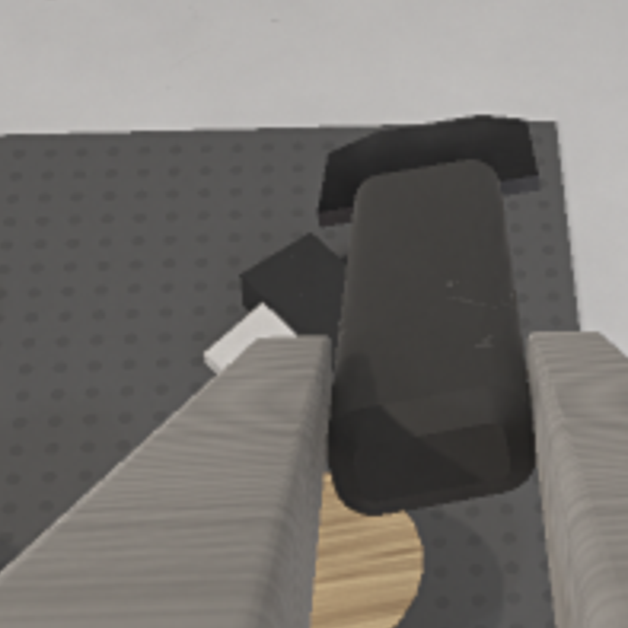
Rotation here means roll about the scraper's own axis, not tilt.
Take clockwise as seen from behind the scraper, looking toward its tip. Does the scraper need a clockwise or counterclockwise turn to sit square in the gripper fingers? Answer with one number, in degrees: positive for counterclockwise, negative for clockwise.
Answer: -10
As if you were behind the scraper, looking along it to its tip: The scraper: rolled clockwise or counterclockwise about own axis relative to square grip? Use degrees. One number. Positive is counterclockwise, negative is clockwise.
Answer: 10
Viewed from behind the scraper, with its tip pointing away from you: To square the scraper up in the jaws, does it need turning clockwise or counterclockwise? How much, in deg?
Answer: clockwise, 10°
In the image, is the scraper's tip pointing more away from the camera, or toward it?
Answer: away
